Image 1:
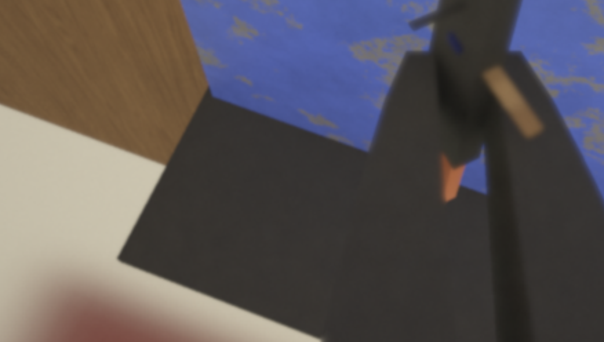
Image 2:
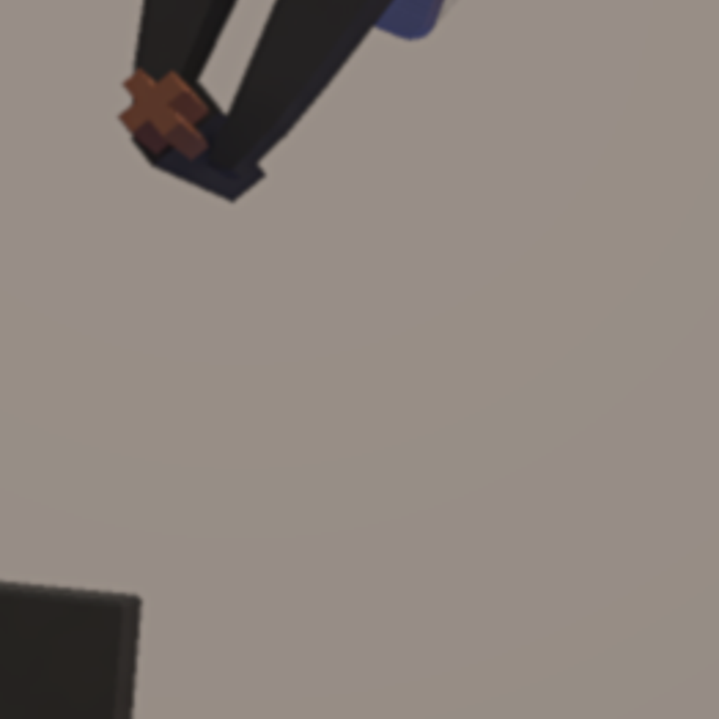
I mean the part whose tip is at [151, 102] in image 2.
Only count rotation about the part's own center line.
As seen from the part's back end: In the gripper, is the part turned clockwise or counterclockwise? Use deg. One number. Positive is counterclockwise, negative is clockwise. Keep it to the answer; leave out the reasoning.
+27
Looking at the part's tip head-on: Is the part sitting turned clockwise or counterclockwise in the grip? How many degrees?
27 degrees clockwise
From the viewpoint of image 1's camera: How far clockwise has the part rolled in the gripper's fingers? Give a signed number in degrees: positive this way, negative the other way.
-27
